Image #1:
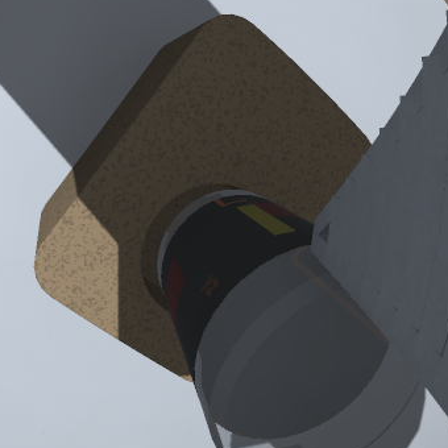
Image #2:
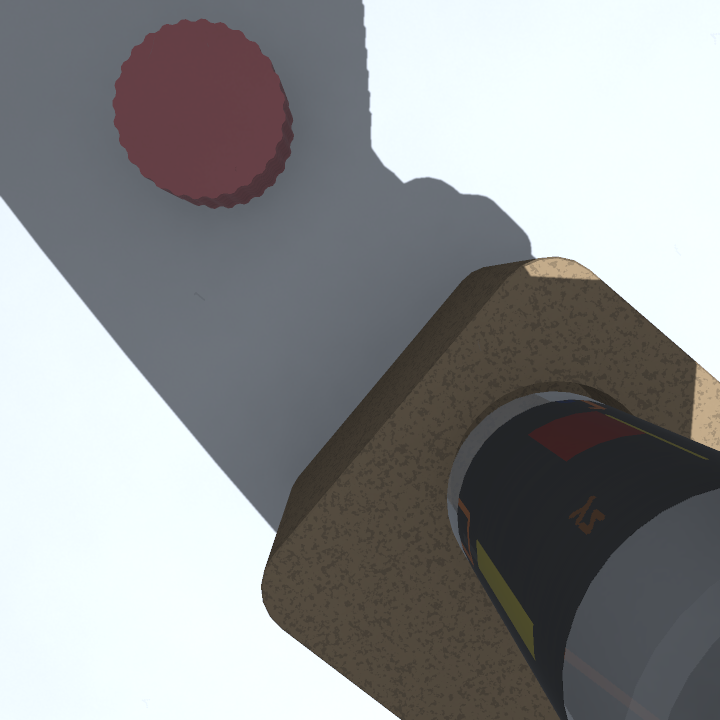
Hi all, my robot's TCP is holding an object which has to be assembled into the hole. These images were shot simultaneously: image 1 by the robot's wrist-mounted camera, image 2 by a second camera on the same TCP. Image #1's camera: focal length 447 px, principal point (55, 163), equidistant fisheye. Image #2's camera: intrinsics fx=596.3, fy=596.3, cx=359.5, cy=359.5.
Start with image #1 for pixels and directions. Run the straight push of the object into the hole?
No. Swing the object's rear end 5° right, pivoting on its leading end. Shift the object 3.0 mm left. Then push it straight in.
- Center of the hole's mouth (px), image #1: (210, 254)
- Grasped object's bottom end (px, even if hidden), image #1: (225, 258)
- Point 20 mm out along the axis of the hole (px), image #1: (237, 280)
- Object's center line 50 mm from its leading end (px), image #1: (298, 345)
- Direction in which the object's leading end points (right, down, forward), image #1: [0.09, -0.11, 0.99]
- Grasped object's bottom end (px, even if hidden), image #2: (544, 489)
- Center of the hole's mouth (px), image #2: (553, 482)
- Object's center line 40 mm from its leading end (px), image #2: (669, 599)
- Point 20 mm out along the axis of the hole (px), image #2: (592, 521)
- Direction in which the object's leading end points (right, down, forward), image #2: [-0.09, -0.13, 0.99]
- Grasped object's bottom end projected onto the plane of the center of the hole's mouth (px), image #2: (538, 482)
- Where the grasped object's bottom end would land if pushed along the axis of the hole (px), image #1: (220, 253)
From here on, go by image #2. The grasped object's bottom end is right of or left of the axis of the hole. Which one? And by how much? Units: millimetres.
Left, 3.0 mm
